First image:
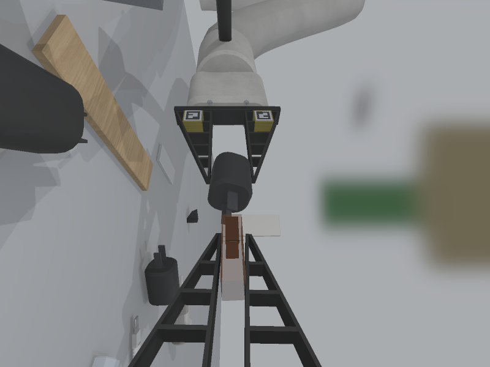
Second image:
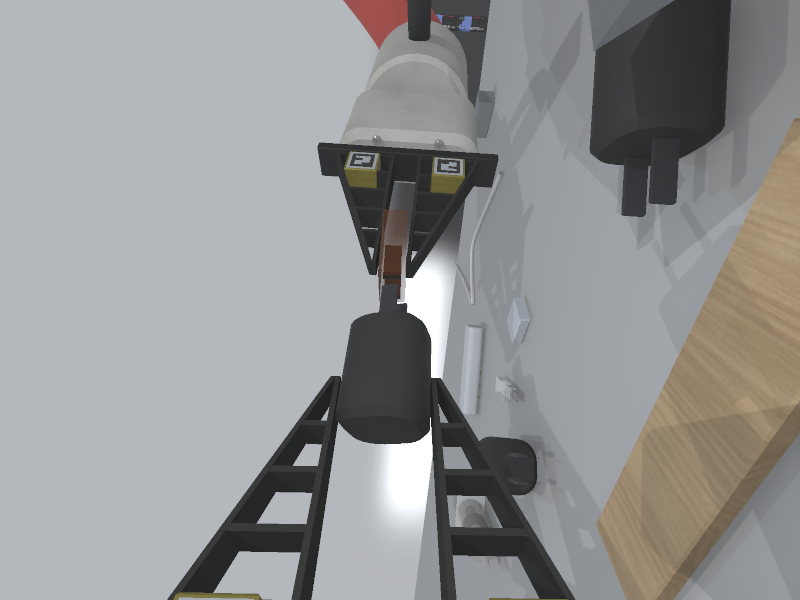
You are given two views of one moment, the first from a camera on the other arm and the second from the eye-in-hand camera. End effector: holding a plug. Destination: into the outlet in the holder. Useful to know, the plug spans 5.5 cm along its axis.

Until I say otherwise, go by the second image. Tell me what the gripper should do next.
Turn the plug 18 degrees clockwise, as seen from its rear end. Move the plug 2 mm left and 2 mm farther from the camera. Then push it straight in.
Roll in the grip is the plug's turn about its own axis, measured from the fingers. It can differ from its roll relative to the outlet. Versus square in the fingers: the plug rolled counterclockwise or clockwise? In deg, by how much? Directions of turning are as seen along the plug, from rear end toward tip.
18 degrees counterclockwise
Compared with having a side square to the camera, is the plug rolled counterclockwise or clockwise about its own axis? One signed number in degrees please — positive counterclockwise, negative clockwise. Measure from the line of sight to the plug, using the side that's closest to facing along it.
21
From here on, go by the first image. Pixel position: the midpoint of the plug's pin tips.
(229, 217)
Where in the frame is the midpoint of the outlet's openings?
(231, 225)
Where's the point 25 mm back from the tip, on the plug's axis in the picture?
(230, 191)
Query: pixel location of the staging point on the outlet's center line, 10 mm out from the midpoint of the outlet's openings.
(231, 213)
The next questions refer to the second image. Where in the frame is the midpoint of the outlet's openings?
(391, 287)
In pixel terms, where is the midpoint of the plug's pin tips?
(395, 294)
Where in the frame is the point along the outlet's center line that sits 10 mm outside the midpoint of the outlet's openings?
(390, 306)
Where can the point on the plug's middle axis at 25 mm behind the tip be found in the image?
(390, 347)
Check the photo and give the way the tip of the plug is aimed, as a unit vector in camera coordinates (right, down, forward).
[0.06, -0.78, 0.62]
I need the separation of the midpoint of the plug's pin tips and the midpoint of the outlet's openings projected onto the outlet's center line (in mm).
5
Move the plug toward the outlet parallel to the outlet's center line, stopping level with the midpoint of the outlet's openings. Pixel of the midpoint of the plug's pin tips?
(395, 285)
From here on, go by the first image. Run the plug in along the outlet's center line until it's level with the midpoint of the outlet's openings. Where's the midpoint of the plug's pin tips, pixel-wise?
(229, 223)
